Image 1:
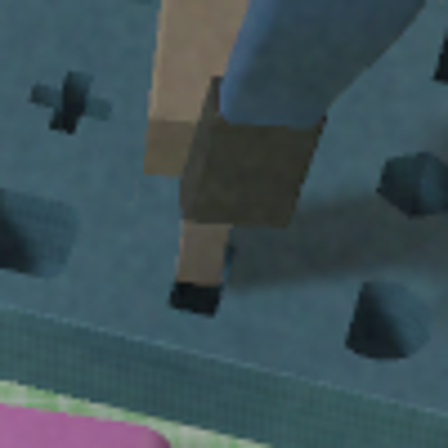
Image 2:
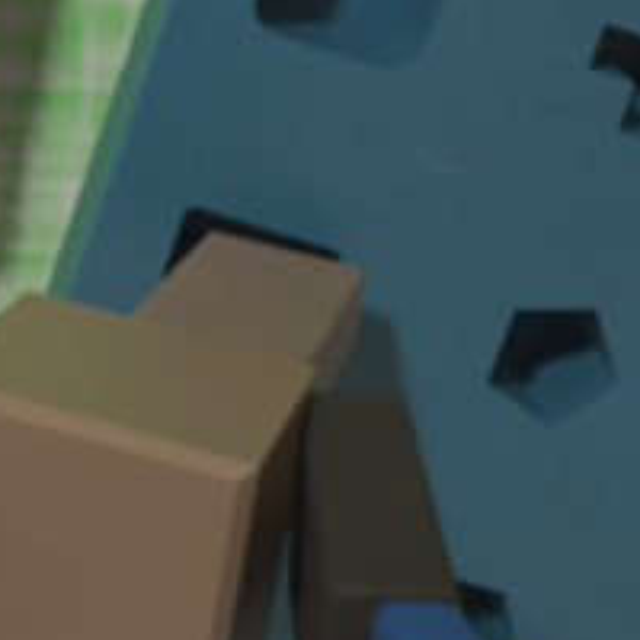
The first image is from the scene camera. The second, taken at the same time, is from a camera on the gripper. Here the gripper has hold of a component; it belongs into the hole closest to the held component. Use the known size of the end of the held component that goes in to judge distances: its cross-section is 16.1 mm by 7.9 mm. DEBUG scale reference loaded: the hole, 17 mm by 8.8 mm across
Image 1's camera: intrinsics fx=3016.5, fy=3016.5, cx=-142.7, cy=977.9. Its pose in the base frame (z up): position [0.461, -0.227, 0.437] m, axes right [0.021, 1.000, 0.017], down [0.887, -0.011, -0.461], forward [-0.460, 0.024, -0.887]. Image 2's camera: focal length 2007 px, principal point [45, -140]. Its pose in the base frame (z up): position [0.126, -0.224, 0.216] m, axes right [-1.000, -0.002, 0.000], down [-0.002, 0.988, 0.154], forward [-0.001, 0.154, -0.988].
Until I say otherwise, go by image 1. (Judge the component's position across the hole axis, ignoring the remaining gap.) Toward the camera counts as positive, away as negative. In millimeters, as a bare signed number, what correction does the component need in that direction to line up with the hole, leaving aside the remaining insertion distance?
2

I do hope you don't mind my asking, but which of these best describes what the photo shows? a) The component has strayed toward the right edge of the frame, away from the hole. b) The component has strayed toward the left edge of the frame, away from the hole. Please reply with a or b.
b

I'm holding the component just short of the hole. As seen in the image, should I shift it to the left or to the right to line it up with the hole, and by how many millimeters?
To the right, 1 mm

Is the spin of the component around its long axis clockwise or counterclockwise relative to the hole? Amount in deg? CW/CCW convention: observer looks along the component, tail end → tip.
counterclockwise, 9°

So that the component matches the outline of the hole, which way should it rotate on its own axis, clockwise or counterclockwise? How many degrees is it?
clockwise, 9°

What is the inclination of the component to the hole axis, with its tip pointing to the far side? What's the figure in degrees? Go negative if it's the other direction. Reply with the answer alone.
19

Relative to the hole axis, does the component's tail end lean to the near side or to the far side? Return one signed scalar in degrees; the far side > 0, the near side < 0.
-19

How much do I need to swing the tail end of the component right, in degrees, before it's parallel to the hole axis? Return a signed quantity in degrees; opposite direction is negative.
1

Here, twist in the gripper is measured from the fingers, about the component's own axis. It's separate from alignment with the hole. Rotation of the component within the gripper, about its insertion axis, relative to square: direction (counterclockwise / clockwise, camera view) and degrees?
clockwise, 9°

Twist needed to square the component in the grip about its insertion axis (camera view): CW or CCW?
CCW
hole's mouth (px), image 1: [201, 276]
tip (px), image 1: [202, 240]
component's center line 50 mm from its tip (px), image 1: [220, 114]
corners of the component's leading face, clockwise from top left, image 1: [185, 195], [229, 199], [220, 285], [175, 281]
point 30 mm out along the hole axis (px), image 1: [222, 158]
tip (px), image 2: [280, 288]
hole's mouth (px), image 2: [252, 267]
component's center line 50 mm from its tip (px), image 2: [145, 469]
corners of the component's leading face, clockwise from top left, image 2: [208, 230], [367, 270], [353, 347], [195, 306]
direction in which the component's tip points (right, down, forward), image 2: [0.31, -0.07, 0.95]
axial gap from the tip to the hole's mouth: 7 mm
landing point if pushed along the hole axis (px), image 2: [271, 262]
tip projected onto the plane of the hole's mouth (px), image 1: [197, 268]
